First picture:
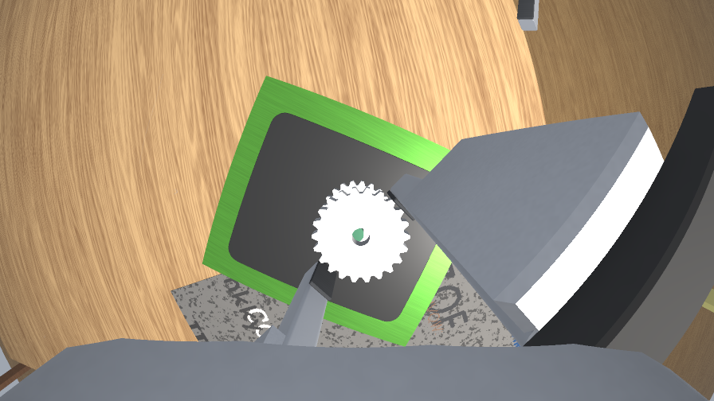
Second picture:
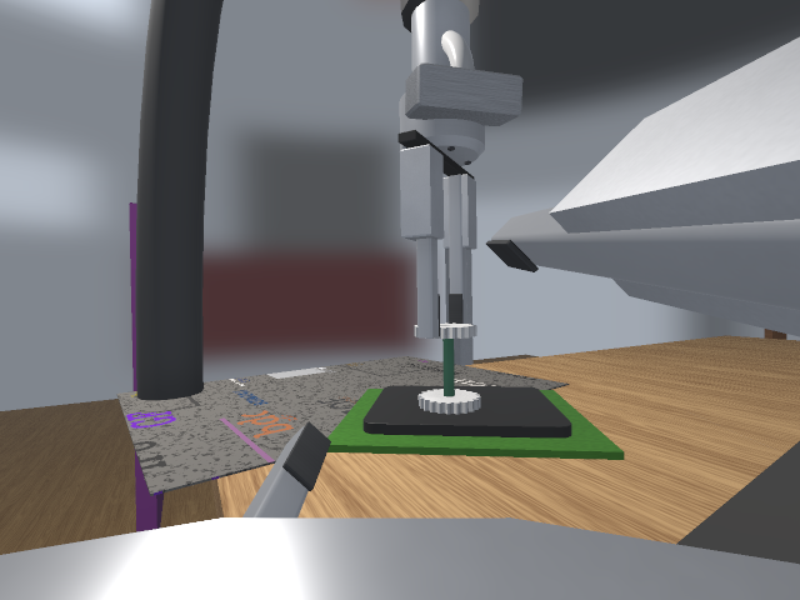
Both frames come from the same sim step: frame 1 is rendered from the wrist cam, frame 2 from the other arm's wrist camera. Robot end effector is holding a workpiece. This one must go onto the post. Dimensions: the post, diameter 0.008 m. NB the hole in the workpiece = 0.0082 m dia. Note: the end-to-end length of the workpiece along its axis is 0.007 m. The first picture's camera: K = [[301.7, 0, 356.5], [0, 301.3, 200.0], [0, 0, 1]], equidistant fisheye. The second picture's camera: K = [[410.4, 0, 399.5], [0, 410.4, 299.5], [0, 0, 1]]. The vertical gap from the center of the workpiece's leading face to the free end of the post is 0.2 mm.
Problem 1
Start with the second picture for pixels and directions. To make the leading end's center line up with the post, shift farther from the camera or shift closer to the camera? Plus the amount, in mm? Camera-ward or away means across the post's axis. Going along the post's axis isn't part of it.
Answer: 2 mm farther
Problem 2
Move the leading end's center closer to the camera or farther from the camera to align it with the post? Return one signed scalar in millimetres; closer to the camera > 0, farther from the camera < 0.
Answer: -2
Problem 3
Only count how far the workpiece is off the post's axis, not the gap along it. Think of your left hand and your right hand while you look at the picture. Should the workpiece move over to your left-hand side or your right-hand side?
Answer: It should move over to the right-hand side.
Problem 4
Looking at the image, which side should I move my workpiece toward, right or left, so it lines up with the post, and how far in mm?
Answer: Right, 2 mm
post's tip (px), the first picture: (355, 234)
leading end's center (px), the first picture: (360, 233)
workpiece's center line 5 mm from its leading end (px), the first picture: (360, 235)
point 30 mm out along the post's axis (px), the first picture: (353, 253)
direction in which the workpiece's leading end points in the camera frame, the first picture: [0.02, -0.14, 0.99]
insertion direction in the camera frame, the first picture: [0.02, -0.14, 0.99]
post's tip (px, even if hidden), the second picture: (448, 335)
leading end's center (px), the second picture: (445, 335)
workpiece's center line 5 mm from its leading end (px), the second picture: (445, 328)
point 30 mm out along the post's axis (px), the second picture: (447, 294)
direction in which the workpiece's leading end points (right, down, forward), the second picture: [0.02, 1.00, 0.01]
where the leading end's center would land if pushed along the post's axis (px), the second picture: (445, 335)
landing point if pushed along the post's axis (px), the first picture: (360, 233)
